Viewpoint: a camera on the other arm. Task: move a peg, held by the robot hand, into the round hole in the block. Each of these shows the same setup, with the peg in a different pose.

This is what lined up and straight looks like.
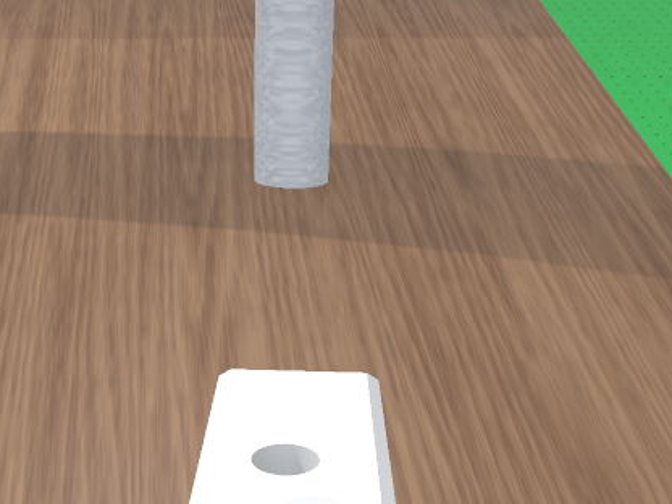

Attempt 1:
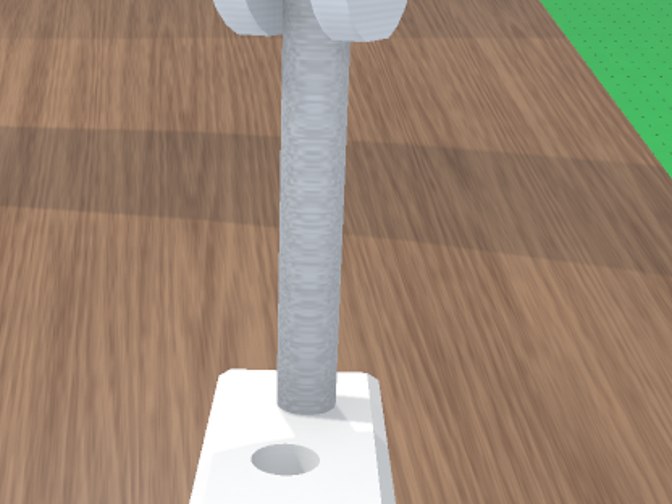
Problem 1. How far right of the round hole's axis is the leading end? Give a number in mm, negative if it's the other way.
1.5

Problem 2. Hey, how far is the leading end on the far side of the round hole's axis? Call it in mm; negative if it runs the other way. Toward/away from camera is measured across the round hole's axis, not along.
9.9
